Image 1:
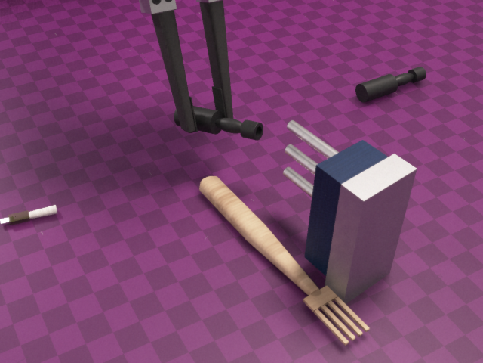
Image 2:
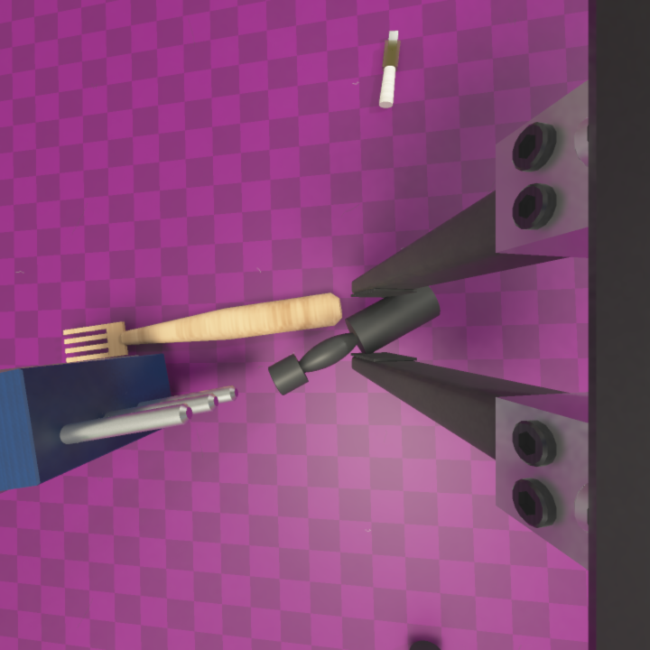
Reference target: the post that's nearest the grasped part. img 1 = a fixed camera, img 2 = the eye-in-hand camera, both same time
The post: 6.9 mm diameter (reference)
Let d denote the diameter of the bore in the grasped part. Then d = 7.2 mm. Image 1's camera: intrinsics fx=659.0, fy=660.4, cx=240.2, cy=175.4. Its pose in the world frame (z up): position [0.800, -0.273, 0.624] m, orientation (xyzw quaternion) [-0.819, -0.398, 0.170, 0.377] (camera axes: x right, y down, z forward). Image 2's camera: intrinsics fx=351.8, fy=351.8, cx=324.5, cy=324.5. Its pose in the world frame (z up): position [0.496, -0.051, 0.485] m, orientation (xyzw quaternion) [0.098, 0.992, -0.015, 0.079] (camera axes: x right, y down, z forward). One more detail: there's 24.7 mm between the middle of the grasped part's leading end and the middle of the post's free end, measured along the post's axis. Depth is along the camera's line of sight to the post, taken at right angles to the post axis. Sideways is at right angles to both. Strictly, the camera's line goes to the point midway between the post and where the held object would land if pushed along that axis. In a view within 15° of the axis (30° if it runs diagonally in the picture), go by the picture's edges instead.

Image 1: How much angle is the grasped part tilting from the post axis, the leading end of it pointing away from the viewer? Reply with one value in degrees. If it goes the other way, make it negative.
3
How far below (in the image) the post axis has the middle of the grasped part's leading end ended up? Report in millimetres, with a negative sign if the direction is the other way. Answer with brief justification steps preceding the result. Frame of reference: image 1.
Leading end at [258, 131], post at [287, 147]
Gap along the axis ≈ 24.7 mm
Pushed straight on, it lands at [283, 150]
Its miss has a component of 4.3 px toward the bottom of the picture
Scale that way ≈ 1.55 px/mm
Offset = 4.3 / 1.55 = 2.8 mm
Answer: 2.8
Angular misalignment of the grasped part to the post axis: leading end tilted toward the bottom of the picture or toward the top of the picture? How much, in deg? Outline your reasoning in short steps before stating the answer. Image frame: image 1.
Leading end at [258, 131]
50 mm back along its center line: [199, 118]
If it were straight, that would be at [213, 97]
The difference has a component of 25.5 px toward the bottom of the picture
At about 1.41 px/mm, that's 25.5 / 1.41 = 18.1 mm
Its back end leans asin(18.1 / 50) = 21° that way, so its leading end points toward the top of the picture
Answer: 21° up
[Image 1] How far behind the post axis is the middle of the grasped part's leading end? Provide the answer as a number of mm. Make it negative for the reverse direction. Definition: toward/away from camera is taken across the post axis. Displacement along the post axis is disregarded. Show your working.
Image 1: leading end at [258, 131], post at [287, 147]
Image 2: leading end at [275, 381], post at [216, 401]
Let g be the gap along the axis, d the offset away from image 1's camera, and s the offset downward in image 1
s ≈ 2.8 mm
In image 1 it looks 21.6 mm out along the axis: 0.83 g - 0.55 d = 21.6
In image 2 it looks 21.9 mm out along the axis: 0.89 g + 0.38 d + 0.26 s = 21.9
Solving: g = 24.7 mm, d = -2.1 mm
Answer: -2.1
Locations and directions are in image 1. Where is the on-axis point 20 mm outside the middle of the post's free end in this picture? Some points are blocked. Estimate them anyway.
[267, 132]
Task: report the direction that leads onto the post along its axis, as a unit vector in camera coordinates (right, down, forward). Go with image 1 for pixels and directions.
[0.63, 0.52, -0.58]
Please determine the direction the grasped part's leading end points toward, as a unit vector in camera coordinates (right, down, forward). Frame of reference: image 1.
[0.82, 0.21, -0.53]
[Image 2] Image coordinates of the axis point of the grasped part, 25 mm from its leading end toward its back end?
[333, 349]
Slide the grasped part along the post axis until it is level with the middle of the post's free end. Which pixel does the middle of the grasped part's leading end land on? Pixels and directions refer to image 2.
[215, 392]
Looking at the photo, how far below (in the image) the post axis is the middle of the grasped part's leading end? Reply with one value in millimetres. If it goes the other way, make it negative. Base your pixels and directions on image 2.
-3.4
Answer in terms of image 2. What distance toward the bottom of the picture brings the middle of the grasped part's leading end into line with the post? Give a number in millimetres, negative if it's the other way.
3.4
